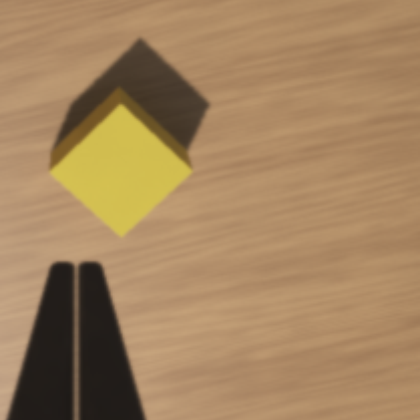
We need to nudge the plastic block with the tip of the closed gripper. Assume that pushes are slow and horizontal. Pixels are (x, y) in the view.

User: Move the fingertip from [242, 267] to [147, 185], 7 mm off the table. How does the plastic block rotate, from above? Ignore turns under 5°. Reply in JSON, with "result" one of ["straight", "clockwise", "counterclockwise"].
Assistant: {"result": "straight"}
